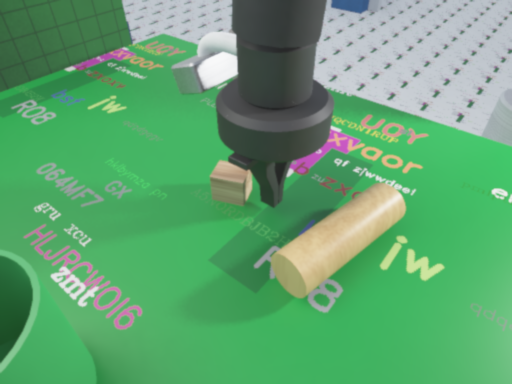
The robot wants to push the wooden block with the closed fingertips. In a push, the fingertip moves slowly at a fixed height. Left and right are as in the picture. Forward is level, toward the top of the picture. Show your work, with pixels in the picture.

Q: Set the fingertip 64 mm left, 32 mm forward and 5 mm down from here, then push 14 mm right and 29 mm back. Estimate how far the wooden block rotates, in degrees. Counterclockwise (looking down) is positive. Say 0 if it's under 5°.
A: Center of mass: (231, 183)
Path: (203, 181) to (215, 202)
Looking along the push, its line passes 20 mm right of the center of mass.
Pushing on the right turns it counterclockwise.
Answer: 33
